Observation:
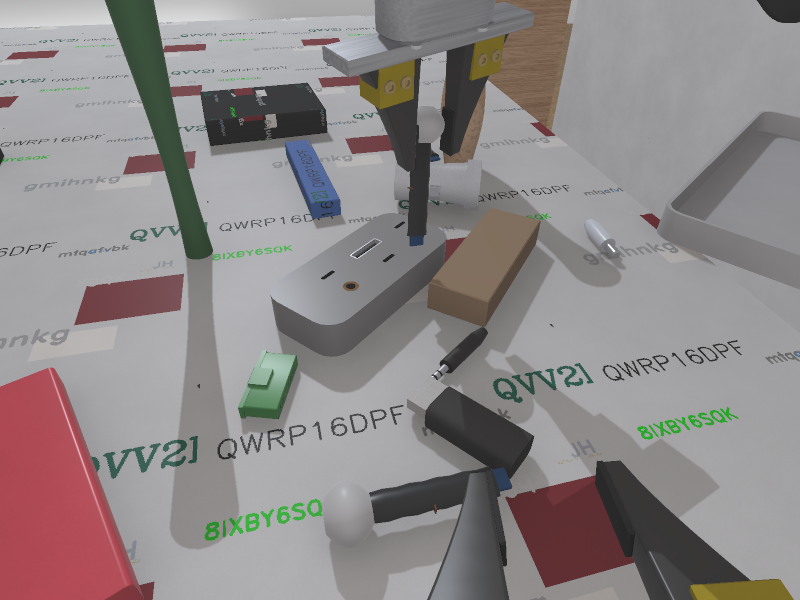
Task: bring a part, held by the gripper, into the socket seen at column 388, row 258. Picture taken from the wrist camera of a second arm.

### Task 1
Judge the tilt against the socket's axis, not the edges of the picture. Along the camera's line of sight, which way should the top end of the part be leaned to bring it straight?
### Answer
Toward the camera

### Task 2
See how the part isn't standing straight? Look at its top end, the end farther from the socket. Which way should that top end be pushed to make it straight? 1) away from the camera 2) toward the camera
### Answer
2

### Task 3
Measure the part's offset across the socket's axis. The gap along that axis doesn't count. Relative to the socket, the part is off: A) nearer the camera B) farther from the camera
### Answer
A

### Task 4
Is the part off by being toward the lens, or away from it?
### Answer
Toward the lens, 3 mm.

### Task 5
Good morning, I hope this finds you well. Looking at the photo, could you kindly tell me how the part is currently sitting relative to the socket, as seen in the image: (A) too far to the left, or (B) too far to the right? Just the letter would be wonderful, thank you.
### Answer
B

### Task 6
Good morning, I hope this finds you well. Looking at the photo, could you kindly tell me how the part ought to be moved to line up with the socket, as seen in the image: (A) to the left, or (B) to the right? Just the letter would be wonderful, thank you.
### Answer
A

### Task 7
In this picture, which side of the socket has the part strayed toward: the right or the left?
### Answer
It has strayed toward the right.
